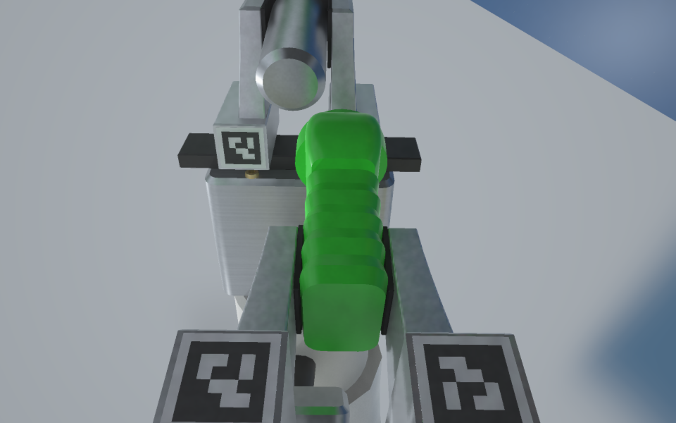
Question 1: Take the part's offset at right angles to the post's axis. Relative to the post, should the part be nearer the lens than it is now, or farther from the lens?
Nearer
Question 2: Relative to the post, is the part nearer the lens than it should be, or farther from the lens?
Farther
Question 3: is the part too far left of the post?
no
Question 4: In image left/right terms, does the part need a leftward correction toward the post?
Yes
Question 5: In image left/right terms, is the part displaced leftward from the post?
No
